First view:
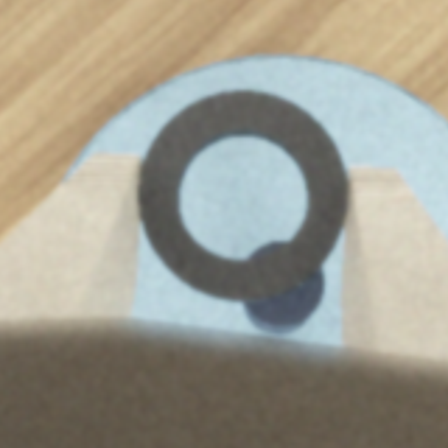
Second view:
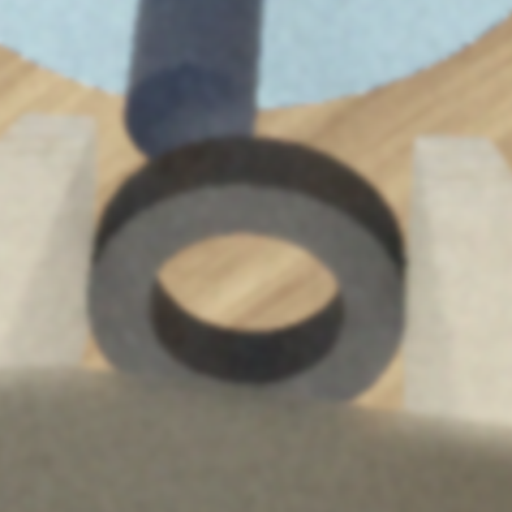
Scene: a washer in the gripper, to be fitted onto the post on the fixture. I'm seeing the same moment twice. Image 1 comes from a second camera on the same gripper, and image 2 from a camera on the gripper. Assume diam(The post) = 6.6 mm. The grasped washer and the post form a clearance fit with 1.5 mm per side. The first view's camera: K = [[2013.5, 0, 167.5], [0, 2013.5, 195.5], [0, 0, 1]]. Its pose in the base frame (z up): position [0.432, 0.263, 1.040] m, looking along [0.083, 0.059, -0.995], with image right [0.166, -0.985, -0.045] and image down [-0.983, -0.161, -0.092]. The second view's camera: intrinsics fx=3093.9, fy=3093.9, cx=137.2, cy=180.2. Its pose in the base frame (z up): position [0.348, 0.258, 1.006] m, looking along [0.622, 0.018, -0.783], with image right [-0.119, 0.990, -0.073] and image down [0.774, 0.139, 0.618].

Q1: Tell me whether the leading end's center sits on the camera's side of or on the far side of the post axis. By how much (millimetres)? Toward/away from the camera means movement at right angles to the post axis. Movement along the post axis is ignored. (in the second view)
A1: far side, 5.9 mm
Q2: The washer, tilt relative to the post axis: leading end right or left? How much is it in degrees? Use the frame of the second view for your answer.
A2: 0 degrees
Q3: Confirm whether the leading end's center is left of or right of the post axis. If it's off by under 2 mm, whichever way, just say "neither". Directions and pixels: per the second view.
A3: right
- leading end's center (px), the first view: (243, 199)
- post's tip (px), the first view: (282, 283)
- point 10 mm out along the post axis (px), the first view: (283, 276)
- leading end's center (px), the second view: (249, 256)
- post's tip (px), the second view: (189, 119)
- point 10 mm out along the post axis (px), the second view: (176, 248)
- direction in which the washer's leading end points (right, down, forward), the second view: [0.07, -0.62, 0.78]
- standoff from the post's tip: 3.0 mm
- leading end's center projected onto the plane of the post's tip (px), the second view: (252, 218)
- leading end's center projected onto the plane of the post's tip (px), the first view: (243, 203)
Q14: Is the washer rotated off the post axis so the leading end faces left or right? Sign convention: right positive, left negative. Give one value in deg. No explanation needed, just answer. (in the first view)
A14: 0
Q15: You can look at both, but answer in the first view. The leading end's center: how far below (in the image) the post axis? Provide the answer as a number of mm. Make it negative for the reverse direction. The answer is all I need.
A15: -6.2
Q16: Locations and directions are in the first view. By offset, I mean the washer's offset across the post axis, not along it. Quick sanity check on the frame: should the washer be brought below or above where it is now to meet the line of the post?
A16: Below
